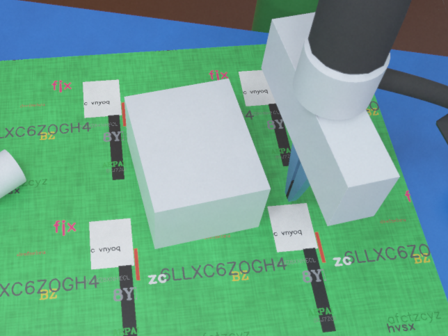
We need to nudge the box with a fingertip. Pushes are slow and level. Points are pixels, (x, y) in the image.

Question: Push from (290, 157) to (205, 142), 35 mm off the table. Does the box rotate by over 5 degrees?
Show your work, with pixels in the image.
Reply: In the image, it goes mostly left.
The center of mass is at (192, 162).
The push's line passes above the center of mass.
Pushing left, above the center of mass, turns it counterclockwise.
Answer: Yes
